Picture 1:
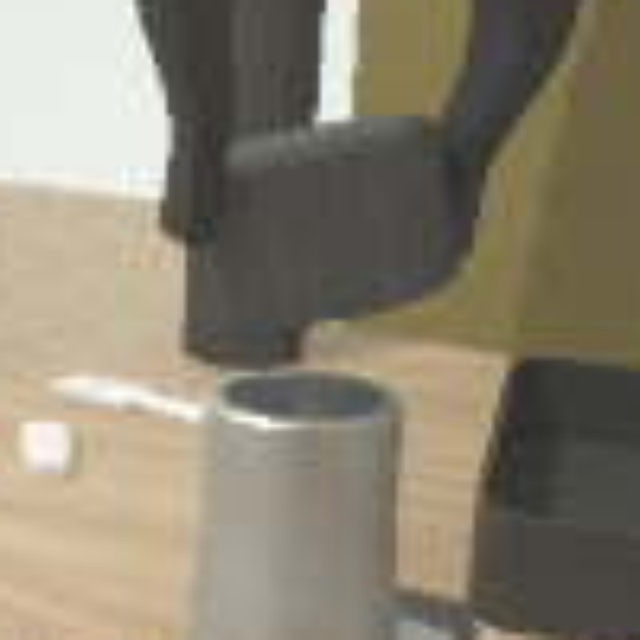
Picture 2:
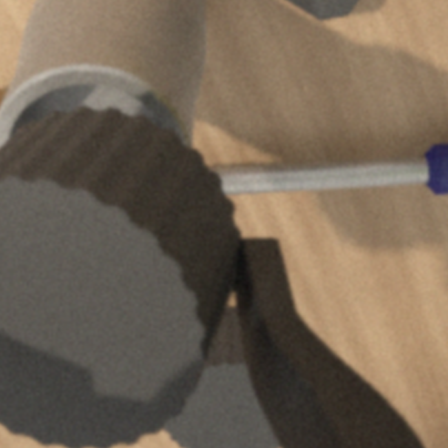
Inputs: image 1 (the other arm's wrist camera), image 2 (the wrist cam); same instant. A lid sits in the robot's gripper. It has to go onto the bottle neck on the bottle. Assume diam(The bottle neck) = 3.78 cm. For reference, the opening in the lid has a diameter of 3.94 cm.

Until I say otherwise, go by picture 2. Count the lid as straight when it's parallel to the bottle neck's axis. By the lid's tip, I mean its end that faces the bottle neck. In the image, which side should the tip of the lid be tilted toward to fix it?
Left
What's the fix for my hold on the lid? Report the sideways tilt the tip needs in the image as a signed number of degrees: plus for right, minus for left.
-13°
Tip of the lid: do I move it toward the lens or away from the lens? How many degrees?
Toward the lens, 4°
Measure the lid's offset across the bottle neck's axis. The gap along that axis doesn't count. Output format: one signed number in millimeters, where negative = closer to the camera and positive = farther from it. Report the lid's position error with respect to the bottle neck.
1.3
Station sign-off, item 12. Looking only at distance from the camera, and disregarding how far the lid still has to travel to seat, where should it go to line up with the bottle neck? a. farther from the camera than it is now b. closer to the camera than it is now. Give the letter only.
b
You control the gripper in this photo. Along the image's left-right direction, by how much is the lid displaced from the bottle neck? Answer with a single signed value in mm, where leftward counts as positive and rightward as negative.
-5.4 mm
